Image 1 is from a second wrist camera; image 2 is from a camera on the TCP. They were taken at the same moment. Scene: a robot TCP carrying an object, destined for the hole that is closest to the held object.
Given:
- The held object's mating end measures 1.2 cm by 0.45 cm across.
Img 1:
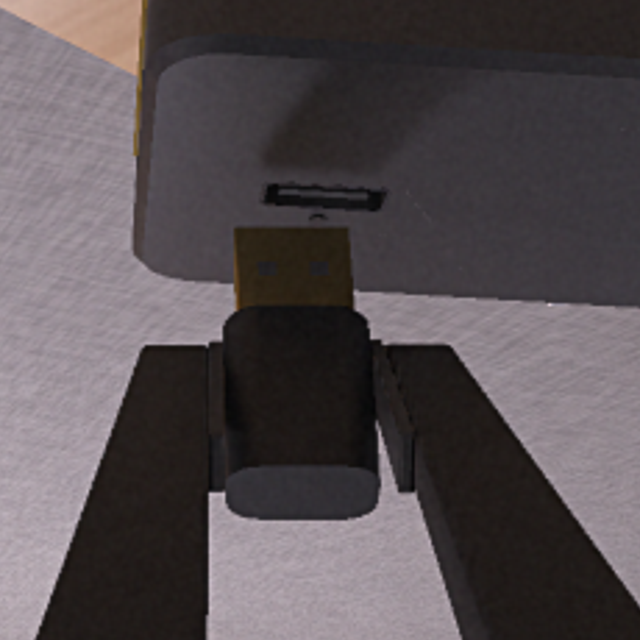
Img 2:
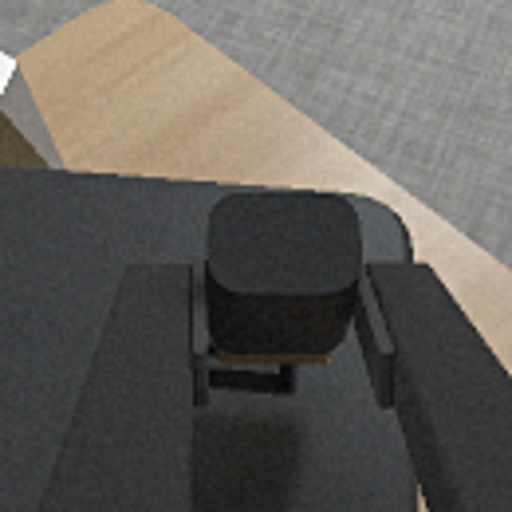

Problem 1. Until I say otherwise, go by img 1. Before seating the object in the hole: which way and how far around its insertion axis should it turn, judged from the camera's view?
clockwise 5°
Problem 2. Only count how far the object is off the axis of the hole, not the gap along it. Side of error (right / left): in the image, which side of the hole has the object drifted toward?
Left
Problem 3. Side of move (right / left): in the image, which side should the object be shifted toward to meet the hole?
Right
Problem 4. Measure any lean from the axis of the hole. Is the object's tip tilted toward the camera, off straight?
No.
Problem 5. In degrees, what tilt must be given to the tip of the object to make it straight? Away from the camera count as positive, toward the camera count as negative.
-14°
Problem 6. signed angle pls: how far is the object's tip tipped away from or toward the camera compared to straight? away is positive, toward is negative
+14°
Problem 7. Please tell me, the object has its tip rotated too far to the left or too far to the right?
Too far to the left.
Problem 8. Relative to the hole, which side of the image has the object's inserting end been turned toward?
Left
